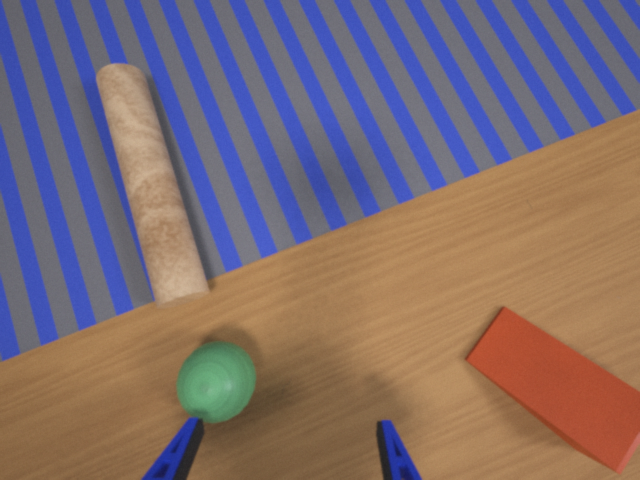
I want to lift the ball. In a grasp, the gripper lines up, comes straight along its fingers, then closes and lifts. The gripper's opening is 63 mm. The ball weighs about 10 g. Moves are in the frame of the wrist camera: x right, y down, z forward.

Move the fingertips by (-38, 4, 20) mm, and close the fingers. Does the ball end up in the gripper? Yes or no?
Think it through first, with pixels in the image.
Open fingertips: (129, 408) and (277, 410)
Their height above the table: 12 mm
Way in: clear.
The fingers overlap it by 10 mm from their tips.
They only catch its edge, so the first finger pushes it aside.
Answer: No

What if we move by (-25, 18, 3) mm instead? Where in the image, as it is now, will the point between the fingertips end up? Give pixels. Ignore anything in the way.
(222, 470)

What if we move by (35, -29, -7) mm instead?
(388, 353)

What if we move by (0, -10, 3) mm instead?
(290, 393)

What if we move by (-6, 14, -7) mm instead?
(270, 478)
